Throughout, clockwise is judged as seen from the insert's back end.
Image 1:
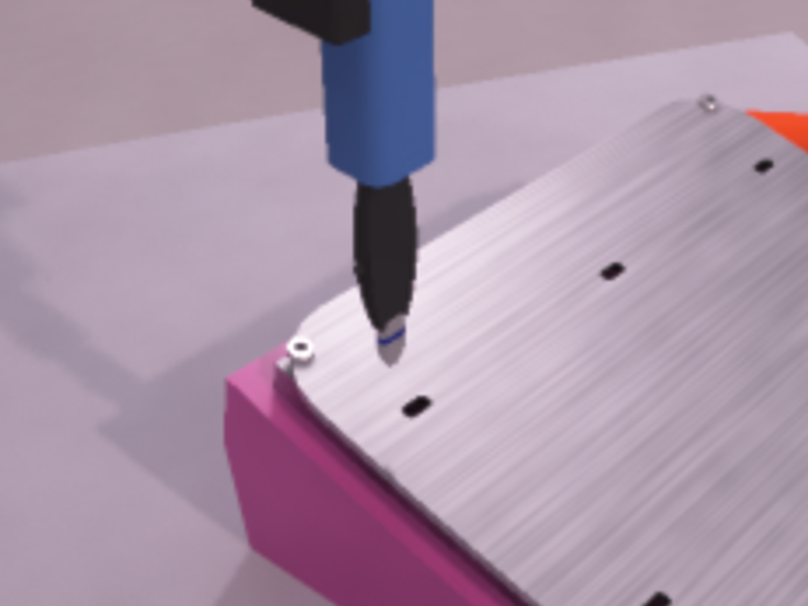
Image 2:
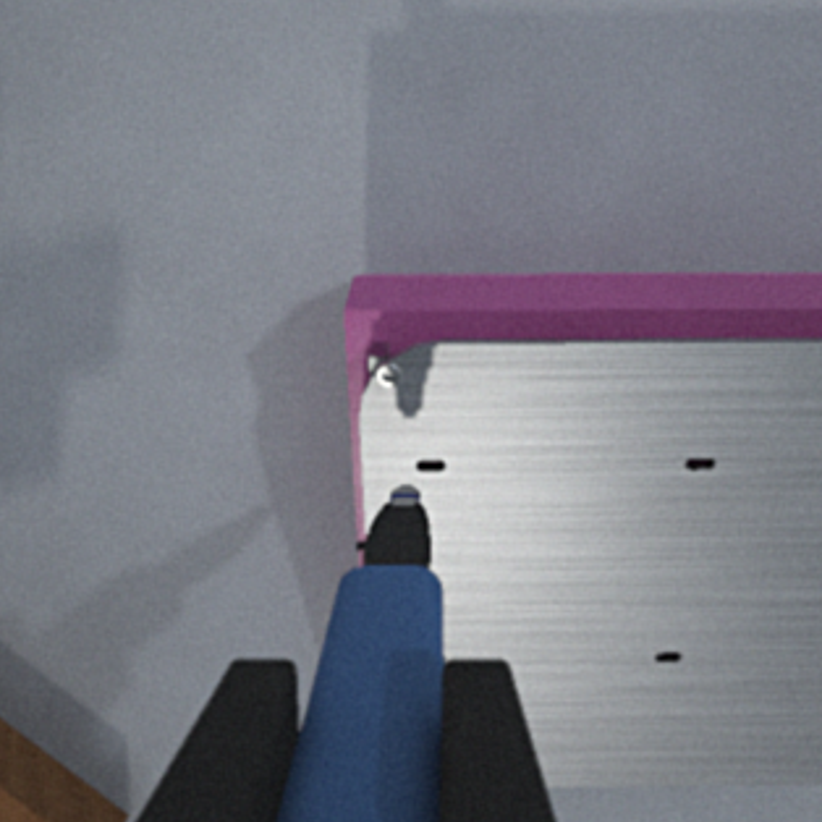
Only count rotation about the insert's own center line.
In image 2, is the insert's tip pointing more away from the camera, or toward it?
Away
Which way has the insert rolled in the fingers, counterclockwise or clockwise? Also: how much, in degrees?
0°
